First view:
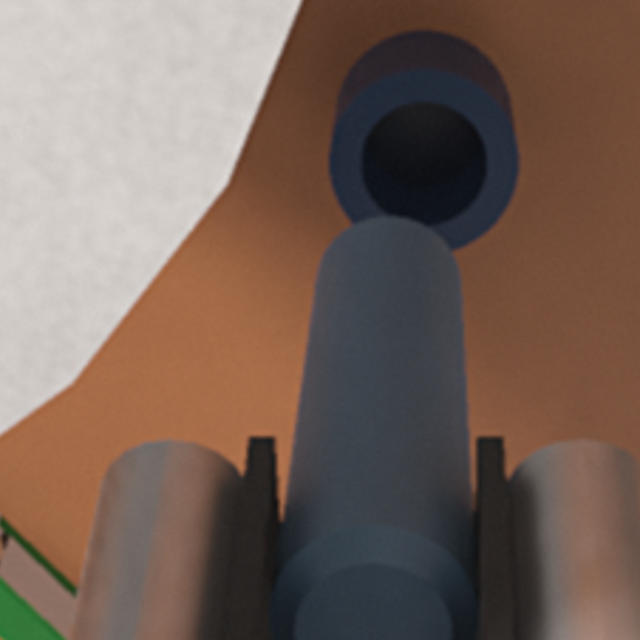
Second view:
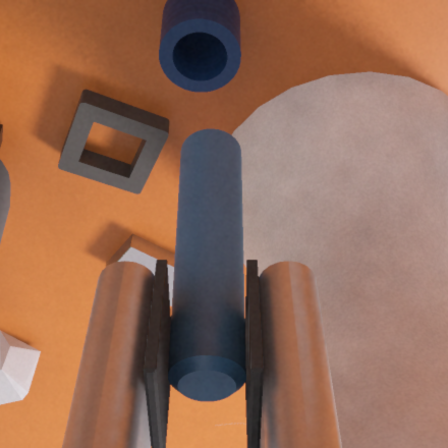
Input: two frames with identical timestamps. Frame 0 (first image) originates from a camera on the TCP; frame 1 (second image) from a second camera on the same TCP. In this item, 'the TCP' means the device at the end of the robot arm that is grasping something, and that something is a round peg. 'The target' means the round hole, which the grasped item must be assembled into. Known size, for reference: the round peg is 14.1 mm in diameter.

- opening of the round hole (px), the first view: (424, 164)
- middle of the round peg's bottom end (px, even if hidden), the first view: (388, 280)
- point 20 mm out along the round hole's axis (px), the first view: (424, 221)
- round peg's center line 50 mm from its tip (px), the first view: (378, 520)
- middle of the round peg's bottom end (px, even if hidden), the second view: (211, 148)
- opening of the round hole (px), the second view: (199, 57)
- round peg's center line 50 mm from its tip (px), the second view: (208, 316)
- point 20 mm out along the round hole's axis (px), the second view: (198, 102)
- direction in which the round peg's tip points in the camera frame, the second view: [0.00, -0.78, 0.63]
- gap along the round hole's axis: 37.6 mm
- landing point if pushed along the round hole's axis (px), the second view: (212, 57)
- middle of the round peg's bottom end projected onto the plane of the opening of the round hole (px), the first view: (393, 164)
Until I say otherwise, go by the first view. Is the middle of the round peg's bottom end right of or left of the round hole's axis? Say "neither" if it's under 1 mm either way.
left
